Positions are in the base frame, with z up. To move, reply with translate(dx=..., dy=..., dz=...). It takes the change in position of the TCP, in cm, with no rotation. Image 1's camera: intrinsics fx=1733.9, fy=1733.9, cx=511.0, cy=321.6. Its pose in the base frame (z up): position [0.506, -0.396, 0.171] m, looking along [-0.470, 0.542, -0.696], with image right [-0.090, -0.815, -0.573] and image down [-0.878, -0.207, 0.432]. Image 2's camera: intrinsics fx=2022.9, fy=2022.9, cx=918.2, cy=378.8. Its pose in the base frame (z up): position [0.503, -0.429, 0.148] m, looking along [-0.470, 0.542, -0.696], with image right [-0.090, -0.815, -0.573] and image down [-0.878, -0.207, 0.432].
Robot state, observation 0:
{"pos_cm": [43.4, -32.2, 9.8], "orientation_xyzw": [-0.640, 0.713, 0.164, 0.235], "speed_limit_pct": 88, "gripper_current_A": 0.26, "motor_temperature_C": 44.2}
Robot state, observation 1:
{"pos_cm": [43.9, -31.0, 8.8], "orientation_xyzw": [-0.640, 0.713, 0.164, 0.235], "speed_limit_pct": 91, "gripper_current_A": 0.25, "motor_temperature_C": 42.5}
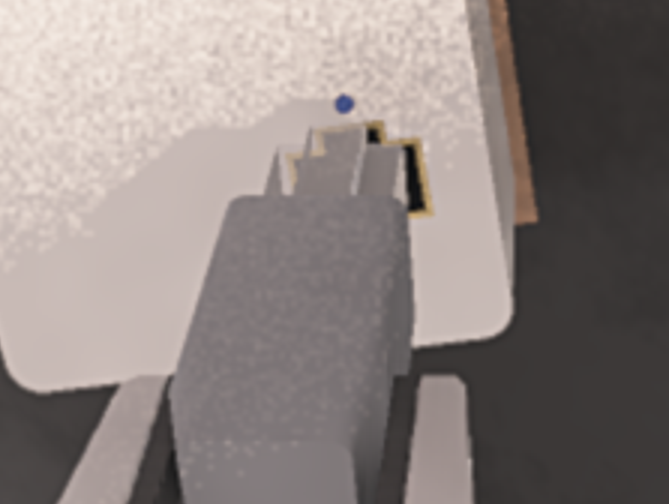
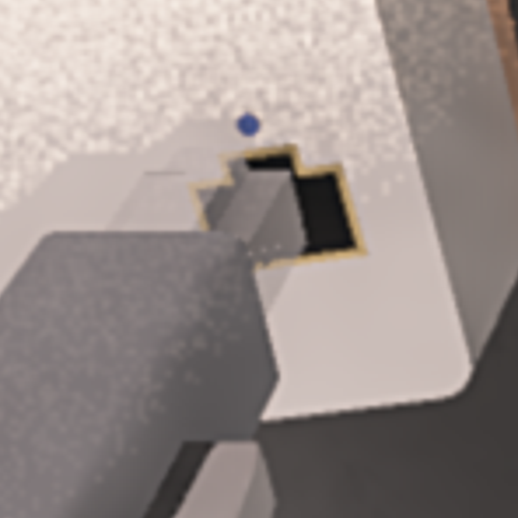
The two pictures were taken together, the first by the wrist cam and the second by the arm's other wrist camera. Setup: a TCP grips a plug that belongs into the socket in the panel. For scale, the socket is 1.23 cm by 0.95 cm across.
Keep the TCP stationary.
translate(dx=0.0, dy=0.0, dz=0.0)
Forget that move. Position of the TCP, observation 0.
[43.4, -32.2, 9.8]
